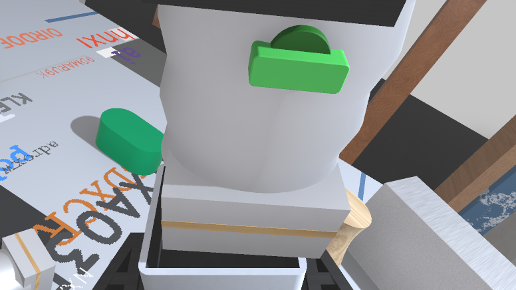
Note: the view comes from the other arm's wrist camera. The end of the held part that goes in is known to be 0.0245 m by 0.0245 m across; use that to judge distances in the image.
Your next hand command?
Tilt the held part's back end 6° left and 6° away from the camera, pivoting on its tip. Move the held part 3.0 mm left. Then push it straight in.
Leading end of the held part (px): [239, 195]
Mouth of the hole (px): [222, 210]
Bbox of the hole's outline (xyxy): [145, 166, 299, 268]
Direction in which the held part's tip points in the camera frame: [-0.11, 0.65, 0.75]
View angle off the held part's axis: 38°
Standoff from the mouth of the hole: 3.9 mm
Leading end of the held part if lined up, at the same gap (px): [222, 195]
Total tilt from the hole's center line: 9°
